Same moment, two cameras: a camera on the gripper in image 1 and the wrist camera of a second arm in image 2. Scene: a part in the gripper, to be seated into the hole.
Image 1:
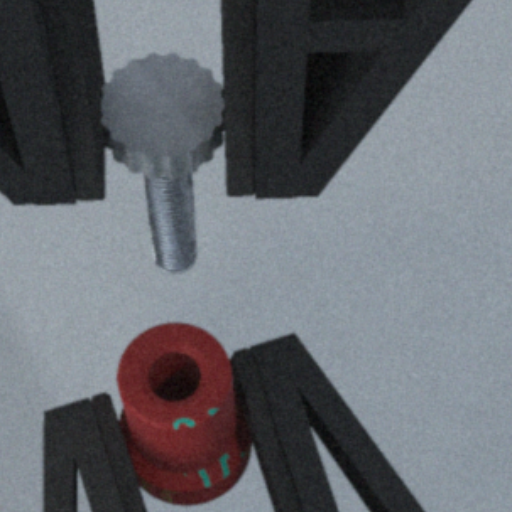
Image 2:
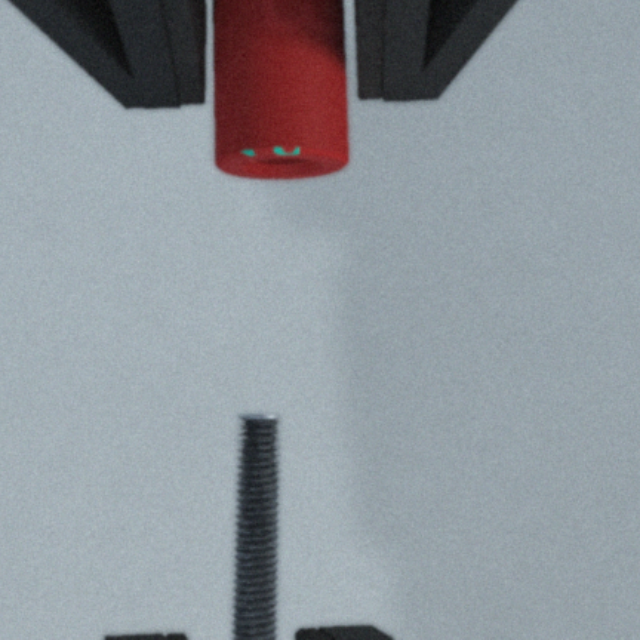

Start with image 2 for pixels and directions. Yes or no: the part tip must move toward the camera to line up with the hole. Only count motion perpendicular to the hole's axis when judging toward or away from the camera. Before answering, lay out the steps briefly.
Image 2: tip at [259, 414], hole at [282, 167]
Image 1: tip at [175, 255], hole at [173, 373]
Let g be the gap along the axis, d the offset away from image 2's camera, and s the offset to the right in image 2
s ≈ -2.3 mm
In image 2 it looks 20.6 mm out along the axis: 0.98 g + 0.21 d = 20.6
In image 1 it looks 10.2 mm out along the axis: 0.36 g + 0.93 d - 0.07 s = 10.2
Solving: g = 20.4 mm, d = 2.9 mm
=> Yes

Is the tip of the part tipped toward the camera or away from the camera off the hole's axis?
Toward
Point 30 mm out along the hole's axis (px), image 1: [148, 245]
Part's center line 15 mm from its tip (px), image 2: [255, 597]
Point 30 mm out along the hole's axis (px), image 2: [291, 531]
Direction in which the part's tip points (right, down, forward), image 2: [0.02, -0.99, 0.11]
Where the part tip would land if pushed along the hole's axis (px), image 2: [254, 175]
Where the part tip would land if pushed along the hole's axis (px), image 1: [189, 341]

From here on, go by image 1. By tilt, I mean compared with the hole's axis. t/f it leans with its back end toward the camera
false

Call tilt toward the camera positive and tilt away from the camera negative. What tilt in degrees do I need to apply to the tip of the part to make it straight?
-5°

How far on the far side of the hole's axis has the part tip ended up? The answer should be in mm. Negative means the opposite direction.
3.1
